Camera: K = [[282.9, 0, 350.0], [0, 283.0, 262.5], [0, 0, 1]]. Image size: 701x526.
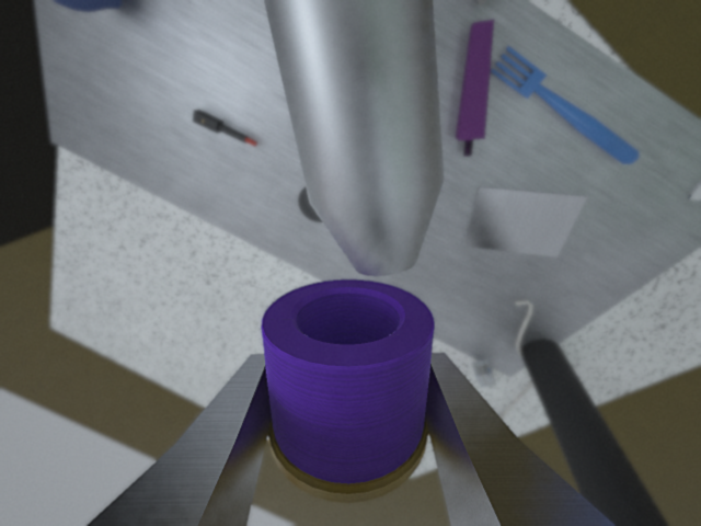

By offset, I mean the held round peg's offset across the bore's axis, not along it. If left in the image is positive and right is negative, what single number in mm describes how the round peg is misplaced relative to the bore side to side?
-8.0 mm
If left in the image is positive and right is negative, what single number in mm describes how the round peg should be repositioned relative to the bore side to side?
+8.0 mm
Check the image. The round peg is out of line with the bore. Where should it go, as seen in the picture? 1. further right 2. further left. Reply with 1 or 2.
2
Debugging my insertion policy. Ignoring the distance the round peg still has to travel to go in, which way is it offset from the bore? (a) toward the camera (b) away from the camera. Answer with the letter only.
a
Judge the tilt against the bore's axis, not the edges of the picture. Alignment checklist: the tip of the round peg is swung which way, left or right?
right
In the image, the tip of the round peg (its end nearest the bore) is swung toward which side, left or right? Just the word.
right
